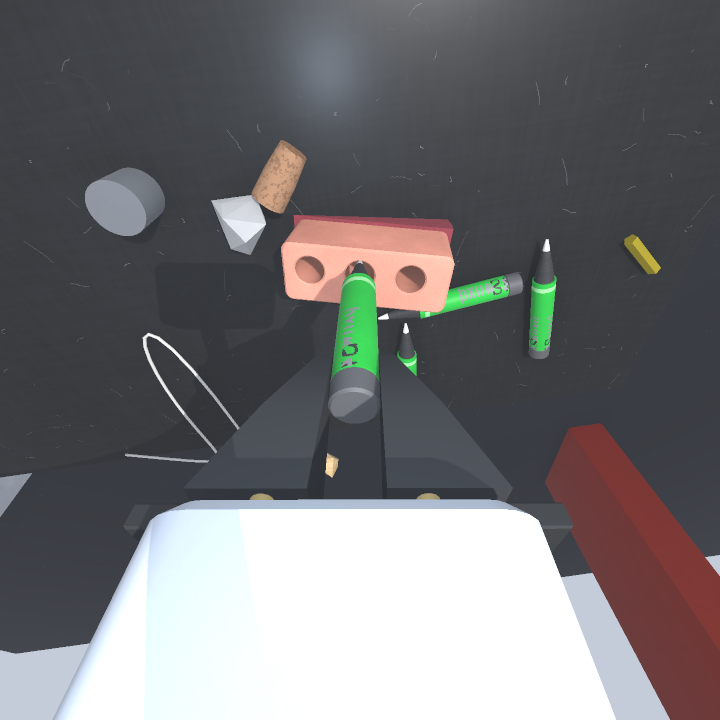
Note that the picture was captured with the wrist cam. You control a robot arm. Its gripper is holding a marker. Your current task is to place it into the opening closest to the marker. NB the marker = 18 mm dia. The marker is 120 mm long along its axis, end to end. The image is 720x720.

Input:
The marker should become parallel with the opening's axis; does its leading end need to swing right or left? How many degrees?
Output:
Right, 5°
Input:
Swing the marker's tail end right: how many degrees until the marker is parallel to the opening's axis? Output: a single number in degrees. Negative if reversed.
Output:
-5
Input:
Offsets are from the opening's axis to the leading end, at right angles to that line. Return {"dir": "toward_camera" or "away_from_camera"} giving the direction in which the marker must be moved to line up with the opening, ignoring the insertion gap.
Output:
{"dir": "away_from_camera"}
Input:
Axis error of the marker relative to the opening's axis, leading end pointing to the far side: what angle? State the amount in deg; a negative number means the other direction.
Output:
1
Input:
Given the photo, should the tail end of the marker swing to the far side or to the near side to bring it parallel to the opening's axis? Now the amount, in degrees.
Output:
Far side, 1°
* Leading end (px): (359, 261)
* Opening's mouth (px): (359, 275)
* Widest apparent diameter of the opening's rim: 29 px
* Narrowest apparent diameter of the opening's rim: 27 px
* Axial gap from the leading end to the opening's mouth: 2.2 mm
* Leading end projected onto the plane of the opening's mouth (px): (360, 259)
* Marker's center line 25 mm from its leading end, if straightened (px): (355, 280)
